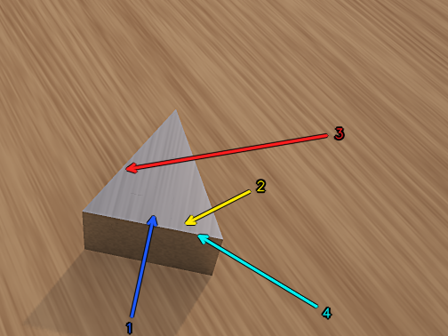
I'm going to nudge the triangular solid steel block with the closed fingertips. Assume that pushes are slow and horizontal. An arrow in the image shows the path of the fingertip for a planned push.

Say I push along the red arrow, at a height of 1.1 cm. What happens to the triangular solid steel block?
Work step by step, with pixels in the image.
The push goes from (326, 135) to (127, 169).
In the image, it goes mostly left.
The center of mass is at (158, 202).
The push's line passes above the center of mass.
Pushing left, above the center of mass, turns it counterclockwise.
Answer: It slides, and turns counterclockwise by about 65° (seen from above).
